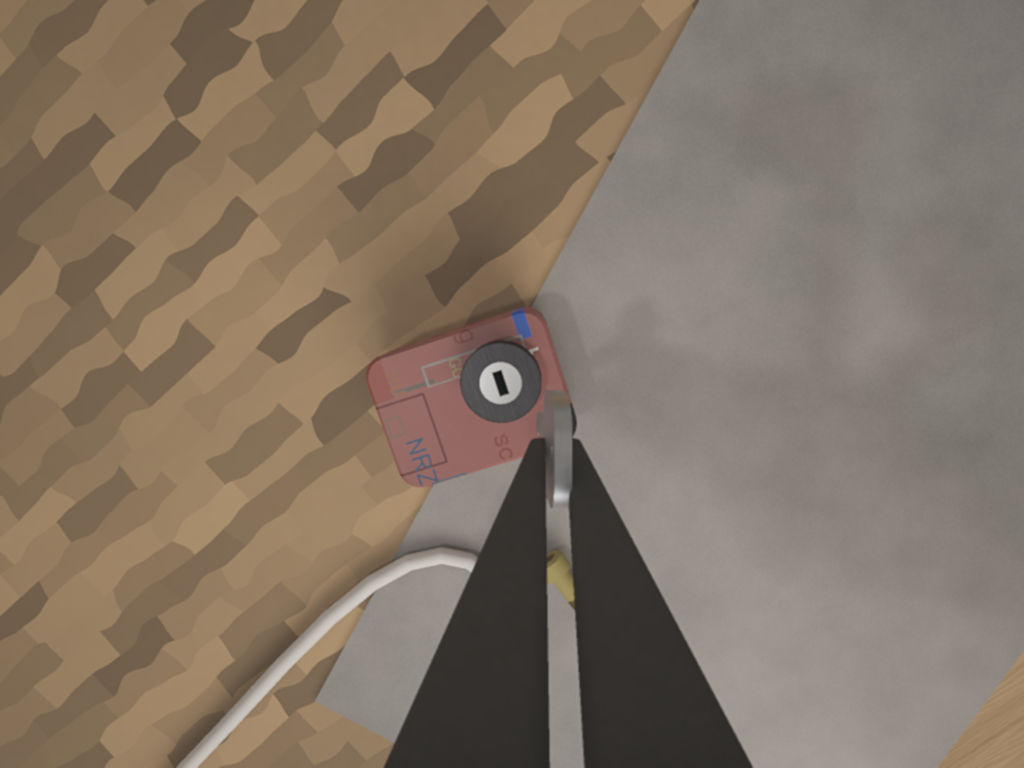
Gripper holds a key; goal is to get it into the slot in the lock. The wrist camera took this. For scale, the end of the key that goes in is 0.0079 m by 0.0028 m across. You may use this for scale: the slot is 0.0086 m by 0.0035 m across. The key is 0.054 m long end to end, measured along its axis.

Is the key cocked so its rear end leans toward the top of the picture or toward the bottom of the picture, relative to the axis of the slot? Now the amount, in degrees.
4° up

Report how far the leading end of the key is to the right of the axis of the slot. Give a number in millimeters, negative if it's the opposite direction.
+13.3

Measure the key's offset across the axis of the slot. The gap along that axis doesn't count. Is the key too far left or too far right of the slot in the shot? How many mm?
Right, 13.3 mm

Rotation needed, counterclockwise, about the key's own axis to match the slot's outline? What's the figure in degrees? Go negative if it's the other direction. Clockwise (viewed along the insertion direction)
+18

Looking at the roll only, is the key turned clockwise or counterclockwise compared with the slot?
clockwise

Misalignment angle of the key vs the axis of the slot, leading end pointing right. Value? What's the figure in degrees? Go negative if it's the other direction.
-5

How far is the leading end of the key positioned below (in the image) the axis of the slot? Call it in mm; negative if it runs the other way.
+8.9

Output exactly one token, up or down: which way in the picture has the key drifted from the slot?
down
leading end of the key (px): (540, 423)
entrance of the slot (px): (500, 383)
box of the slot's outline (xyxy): [491, 369, 509, 396]
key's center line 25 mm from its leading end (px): (549, 436)
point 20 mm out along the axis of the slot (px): (496, 392)
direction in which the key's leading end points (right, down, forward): [-0.05, -0.08, 1.00]
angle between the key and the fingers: 25°

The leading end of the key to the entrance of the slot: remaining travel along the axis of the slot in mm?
Unclear when looking along the axis: probably 11 to 34 mm. A look from the side would help.
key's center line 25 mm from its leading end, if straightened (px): (541, 443)
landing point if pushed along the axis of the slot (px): (540, 409)
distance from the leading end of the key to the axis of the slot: 16.0 mm
